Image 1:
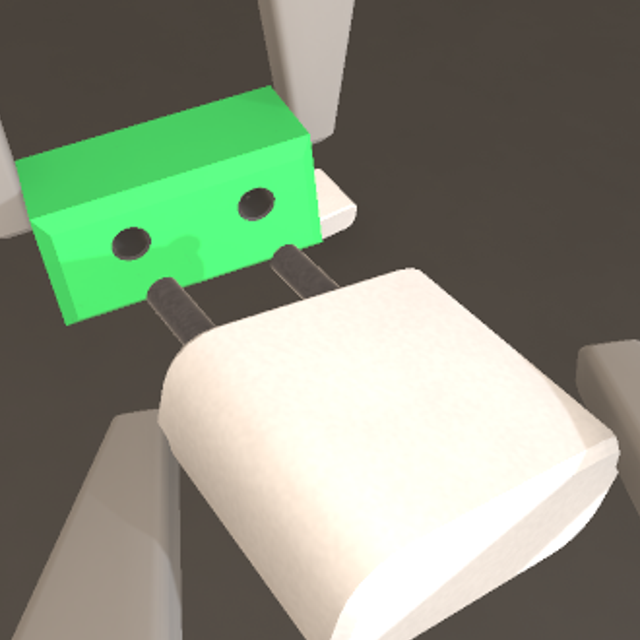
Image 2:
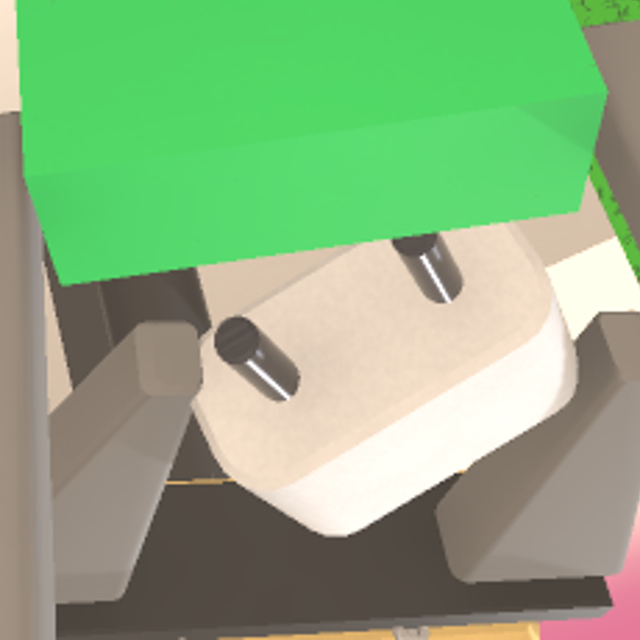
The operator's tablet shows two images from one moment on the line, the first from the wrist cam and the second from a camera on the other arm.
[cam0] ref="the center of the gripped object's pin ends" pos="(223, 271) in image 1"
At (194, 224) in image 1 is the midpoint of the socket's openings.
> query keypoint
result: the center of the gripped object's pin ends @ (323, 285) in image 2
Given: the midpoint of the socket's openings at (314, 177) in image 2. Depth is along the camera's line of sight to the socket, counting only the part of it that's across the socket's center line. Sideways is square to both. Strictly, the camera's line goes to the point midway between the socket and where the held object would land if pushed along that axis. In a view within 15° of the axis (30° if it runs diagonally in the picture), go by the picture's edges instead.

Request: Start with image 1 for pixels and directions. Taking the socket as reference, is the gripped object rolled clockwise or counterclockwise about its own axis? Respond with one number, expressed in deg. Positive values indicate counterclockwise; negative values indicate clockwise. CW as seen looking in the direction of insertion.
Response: -17

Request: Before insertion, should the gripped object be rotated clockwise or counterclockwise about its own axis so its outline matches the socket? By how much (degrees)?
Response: counterclockwise, 17 degrees

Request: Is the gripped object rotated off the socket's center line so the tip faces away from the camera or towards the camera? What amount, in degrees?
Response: towards, 10 degrees

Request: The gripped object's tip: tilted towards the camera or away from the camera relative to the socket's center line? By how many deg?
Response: towards, 10 degrees

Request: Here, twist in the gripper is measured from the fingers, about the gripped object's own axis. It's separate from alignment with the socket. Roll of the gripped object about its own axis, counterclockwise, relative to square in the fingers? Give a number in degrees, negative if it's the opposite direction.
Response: -20

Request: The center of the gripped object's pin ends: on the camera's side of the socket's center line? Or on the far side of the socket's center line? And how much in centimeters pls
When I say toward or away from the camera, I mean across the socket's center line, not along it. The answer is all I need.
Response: camera's side, 0.24 cm

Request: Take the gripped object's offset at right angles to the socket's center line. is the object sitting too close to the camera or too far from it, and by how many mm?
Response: too close to the camera, 2.4 mm

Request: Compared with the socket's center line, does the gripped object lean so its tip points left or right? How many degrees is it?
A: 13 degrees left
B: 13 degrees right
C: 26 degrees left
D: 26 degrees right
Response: A

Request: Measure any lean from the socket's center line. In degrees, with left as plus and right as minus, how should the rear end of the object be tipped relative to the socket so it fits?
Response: +13°
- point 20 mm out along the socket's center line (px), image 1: (238, 309)
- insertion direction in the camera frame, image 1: [-0.29, -0.52, 0.80]
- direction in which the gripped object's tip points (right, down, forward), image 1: [-0.54, -0.53, 0.66]
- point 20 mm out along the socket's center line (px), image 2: (318, 285)
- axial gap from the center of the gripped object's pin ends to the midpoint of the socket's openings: 1.50 cm
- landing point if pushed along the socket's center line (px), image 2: (320, 202)
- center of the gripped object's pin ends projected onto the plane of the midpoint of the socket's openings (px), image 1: (191, 210)

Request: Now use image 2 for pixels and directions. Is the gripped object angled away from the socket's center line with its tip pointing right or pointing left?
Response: left

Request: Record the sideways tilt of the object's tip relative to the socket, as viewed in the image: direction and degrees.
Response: Left, 13°
